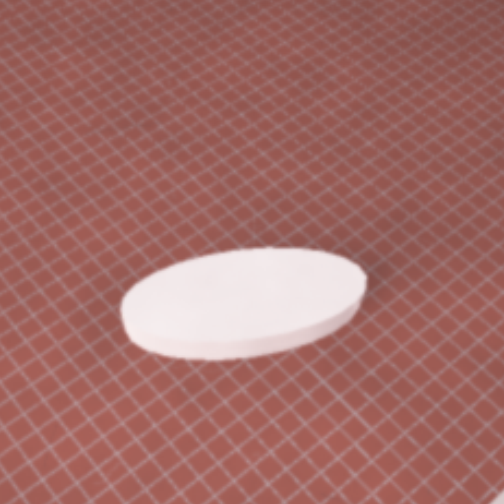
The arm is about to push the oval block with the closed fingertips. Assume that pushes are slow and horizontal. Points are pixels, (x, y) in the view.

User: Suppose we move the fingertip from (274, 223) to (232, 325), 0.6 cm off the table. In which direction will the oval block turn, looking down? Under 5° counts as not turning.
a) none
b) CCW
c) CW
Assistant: a
